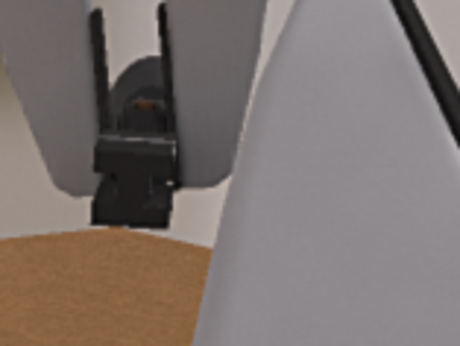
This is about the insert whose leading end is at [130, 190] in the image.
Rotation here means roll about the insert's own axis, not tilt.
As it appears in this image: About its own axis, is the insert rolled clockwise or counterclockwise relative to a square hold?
clockwise

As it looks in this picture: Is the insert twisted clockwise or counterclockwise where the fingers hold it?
clockwise

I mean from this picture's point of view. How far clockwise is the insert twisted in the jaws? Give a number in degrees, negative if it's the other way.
8
